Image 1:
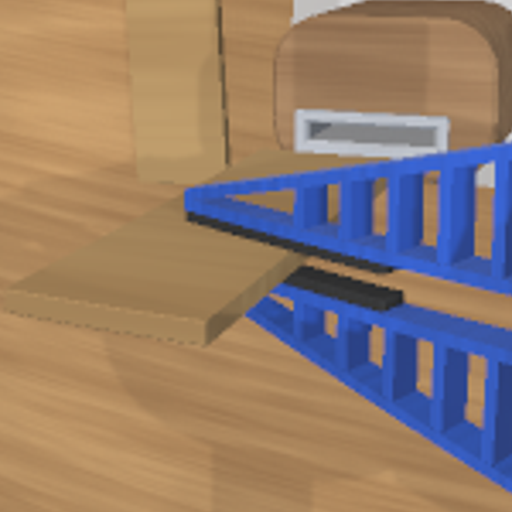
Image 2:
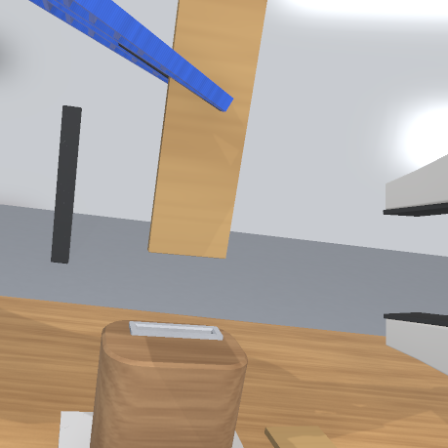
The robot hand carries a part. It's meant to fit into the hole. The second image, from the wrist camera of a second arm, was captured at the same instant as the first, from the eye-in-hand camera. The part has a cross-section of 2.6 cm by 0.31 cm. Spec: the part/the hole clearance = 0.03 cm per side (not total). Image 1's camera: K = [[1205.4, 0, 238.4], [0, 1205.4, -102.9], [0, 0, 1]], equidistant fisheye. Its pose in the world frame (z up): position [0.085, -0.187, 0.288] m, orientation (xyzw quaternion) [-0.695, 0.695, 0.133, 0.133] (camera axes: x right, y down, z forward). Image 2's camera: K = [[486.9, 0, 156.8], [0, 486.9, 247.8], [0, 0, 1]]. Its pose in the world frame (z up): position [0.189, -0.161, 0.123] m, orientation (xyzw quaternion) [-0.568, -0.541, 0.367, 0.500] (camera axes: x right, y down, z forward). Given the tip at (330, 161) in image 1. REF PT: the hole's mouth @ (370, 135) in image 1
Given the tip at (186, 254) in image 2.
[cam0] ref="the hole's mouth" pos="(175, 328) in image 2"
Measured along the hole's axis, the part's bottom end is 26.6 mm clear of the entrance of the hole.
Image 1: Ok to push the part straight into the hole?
Yes. It's lined up and straight, so guide it straight in.
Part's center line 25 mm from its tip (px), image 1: (284, 194)
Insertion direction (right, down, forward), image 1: [0.37, 0.00, 0.93]
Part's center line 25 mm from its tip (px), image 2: (197, 179)
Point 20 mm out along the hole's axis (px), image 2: (183, 273)
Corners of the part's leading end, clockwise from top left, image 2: (147, 250), (223, 256), (225, 259), (148, 252)
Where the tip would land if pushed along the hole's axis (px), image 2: (175, 329)
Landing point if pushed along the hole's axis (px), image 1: (370, 134)
